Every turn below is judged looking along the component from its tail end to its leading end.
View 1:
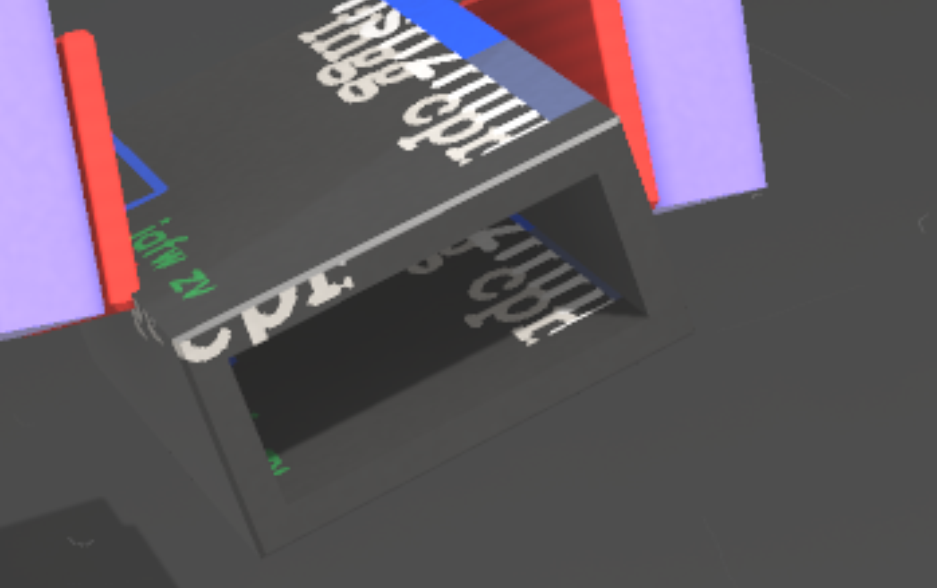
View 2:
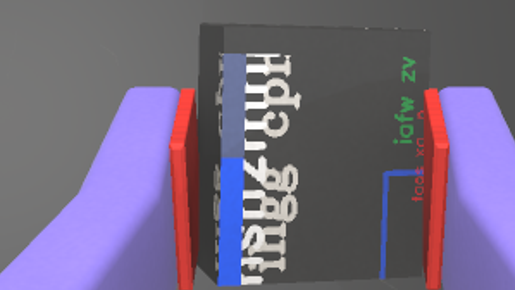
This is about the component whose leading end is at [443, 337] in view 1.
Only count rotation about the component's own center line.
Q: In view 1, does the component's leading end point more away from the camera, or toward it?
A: Toward

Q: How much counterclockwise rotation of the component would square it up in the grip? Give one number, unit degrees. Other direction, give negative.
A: 17
